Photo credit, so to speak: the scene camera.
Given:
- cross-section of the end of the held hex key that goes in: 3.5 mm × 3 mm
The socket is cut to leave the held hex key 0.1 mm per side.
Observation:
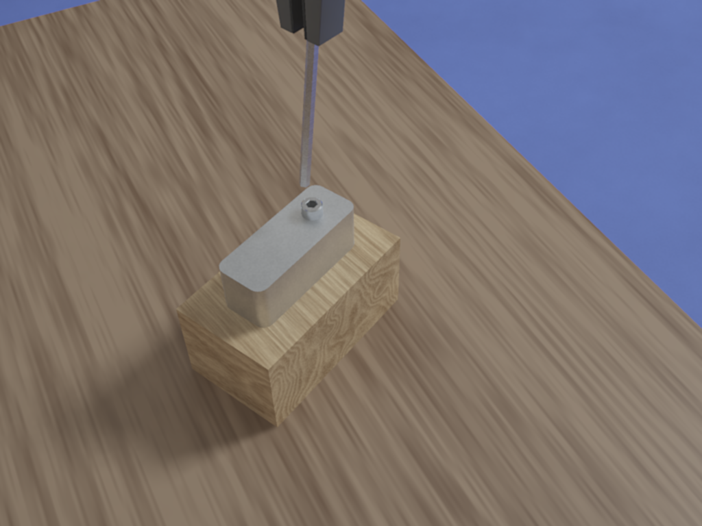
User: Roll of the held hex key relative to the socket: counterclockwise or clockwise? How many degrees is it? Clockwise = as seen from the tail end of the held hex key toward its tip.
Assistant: Can't tell exactly from this view: probably between 26° clockwise and 6° counterclockwise. A closer look or another angle would help.

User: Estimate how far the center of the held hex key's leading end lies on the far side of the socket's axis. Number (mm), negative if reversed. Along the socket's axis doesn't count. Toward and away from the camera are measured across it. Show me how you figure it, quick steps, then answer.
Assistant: Tip at (304, 184), socket at (311, 203)
Gap along the axis ≈ 10.1 mm
Pushed straight in, it lands at (306, 207)
Its miss has a component of 3.1 px to the near side
Scale that way ≈ 2.09 px/mm
Offset = 3.1 / 2.09 = 1.5 mm
Final answer: -1.5

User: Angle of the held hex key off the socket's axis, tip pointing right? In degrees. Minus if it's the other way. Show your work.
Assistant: Tip at (304, 184)
30 mm back along its center line: (308, 107)
If it were straight, that would be at (298, 107)
The difference has a component of 10.5 px right
At about 3.42 px/mm, that's 10.5 / 3.42 = 3.1 mm
Its tail end leans asin(3.1 / 30) = 6° that way, so its tip points left
Final answer: -6
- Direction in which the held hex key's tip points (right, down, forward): [-0.09, 0.68, 0.73]
